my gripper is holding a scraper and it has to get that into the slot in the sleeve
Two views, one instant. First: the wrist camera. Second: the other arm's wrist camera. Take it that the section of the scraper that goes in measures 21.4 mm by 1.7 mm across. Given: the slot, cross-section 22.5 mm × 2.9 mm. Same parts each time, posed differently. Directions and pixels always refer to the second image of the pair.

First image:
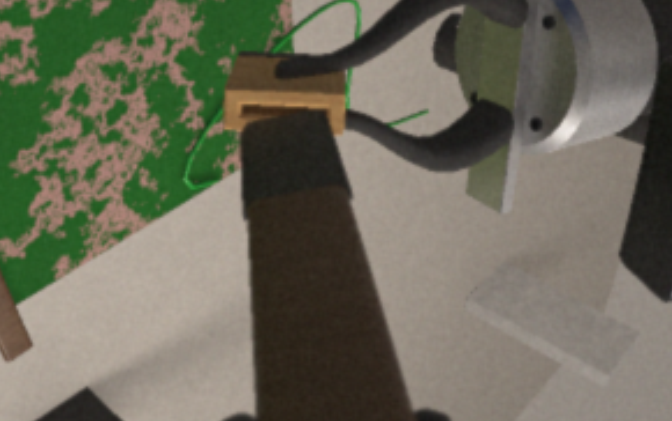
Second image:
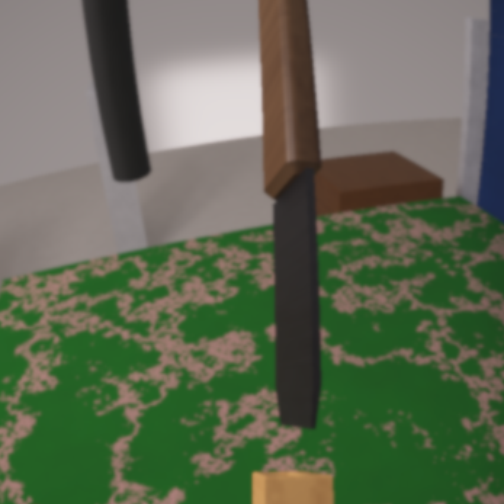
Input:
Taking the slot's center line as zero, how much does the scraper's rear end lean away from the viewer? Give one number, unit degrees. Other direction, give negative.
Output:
-6.8

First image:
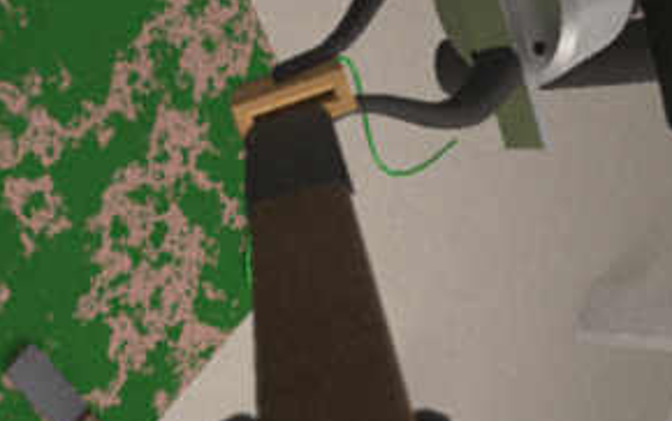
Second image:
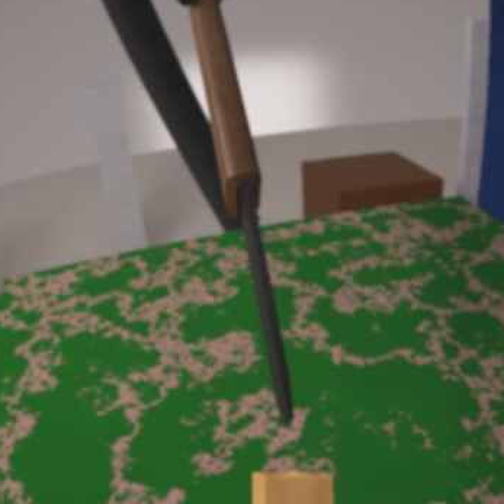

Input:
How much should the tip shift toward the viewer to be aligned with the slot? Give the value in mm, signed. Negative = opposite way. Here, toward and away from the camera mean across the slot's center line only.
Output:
+2.1

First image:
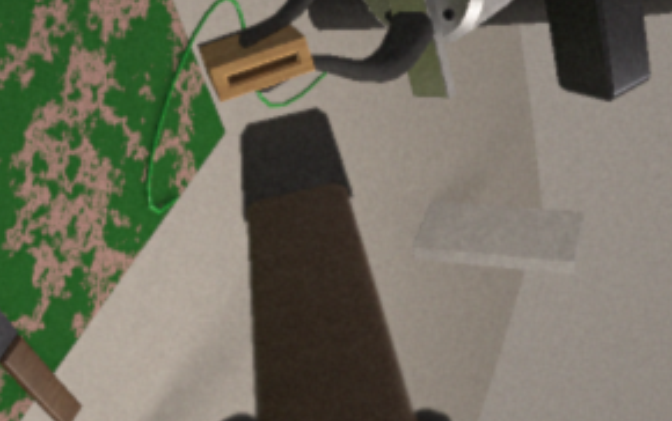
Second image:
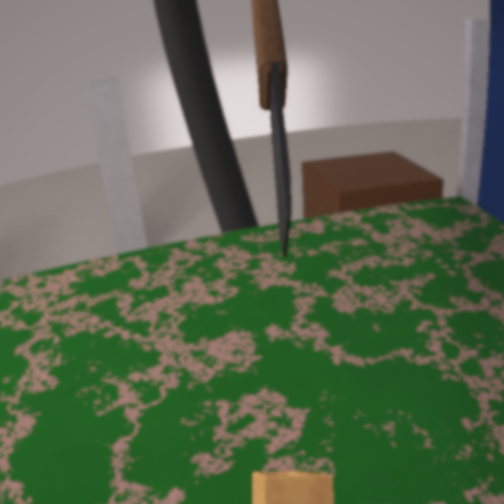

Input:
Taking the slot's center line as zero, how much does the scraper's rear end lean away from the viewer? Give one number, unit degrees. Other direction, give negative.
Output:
+8.5

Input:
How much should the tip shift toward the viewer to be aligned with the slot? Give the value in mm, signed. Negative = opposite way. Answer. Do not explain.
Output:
+4.4
